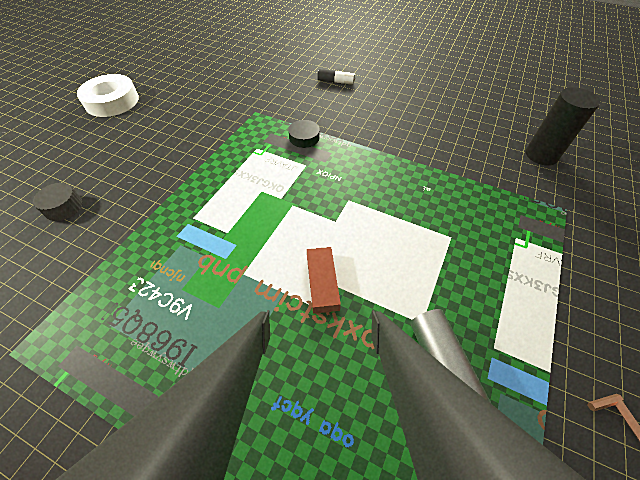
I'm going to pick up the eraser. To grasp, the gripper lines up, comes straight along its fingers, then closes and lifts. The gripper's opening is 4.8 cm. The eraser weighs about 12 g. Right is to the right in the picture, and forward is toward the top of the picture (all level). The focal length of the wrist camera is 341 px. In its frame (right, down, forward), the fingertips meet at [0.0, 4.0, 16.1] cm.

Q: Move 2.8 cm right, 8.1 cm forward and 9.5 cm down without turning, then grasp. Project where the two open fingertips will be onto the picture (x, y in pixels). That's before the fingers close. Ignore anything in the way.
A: [325, 274] and [382, 274]

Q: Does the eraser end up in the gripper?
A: No.

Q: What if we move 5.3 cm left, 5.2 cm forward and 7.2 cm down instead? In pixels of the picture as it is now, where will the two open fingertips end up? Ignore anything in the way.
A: [215, 293] and [281, 293]

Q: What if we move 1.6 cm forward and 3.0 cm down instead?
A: [278, 316] and [362, 316]
